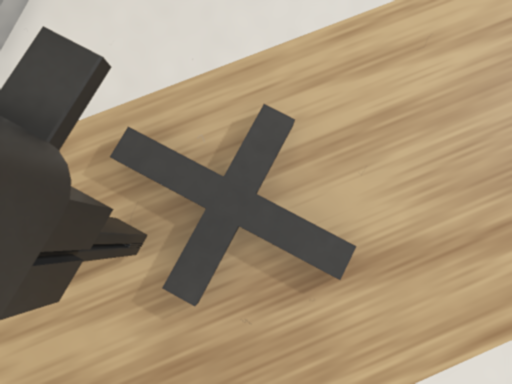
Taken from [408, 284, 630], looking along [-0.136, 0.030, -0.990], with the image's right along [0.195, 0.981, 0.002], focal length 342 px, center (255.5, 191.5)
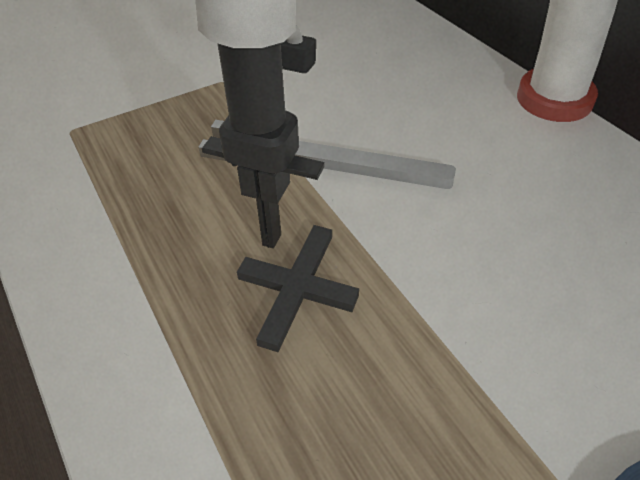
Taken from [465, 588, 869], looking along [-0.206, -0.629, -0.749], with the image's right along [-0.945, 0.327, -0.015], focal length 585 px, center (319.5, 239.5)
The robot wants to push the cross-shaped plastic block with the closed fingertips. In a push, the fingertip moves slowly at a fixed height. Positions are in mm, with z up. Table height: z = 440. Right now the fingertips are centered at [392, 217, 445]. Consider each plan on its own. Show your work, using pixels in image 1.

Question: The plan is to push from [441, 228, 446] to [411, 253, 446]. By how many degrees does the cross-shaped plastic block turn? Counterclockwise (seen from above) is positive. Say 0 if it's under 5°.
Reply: Center of mass: [231, 202]
Path: [162, 325] to [198, 258]
Looking along the push, its line passes 1 mm left of the center of mass.
That leaves almost no lever to turn it.
Answer: 0

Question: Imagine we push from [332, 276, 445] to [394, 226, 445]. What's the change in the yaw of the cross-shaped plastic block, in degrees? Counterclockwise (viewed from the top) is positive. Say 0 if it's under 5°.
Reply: Center of mass: [231, 202]
Path: [215, 111] to [144, 235]
Looking along the push, its line passes 33 mm right of the center of mass.
Pushing on the right turns it counterclockwise.
Answer: 40

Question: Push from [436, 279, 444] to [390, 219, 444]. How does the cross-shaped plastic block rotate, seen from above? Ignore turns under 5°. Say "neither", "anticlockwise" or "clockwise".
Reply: Center of mass: [231, 202]
Path: [257, 295] to [131, 230]
Looking along the push, its line passes 38 mm left of the center of mass.
Pushing on the left turns it clockwise.
Answer: clockwise

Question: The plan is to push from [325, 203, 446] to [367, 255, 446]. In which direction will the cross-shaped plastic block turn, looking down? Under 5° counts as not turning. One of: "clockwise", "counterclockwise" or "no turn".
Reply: Center of mass: [231, 202]
Path: [83, 121] to [188, 176]
Looking along the push, its line passes 1 mm left of the center of mass.
That leaves almost no lever to turn it.
Answer: no turn

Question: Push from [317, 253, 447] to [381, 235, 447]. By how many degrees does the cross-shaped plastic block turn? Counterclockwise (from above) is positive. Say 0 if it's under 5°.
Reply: Center of mass: [231, 202]
Path: [170, 91] to [155, 208]
Looking along the push, its line passes 40 mm right of the center of mass.
Pushing on the right turns it counterclockwise.
Answer: 29

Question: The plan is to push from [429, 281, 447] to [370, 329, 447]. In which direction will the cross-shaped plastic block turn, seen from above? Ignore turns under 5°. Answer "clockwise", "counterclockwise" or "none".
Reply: Center of mass: [231, 202]
Path: [258, 281] to [322, 156]
Looking along the push, its line passes 32 mm right of the center of mass.
Pushing on the right turns it counterclockwise.
Answer: counterclockwise
